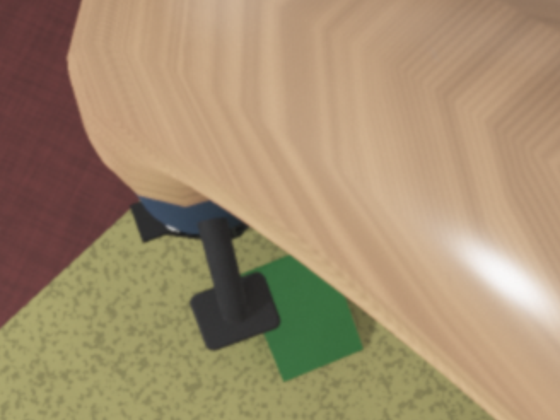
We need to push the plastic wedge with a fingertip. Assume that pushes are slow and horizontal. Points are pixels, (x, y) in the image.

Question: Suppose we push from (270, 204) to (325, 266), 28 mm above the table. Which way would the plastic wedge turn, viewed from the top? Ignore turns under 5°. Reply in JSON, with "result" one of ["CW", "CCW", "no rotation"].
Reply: {"result": "CW"}
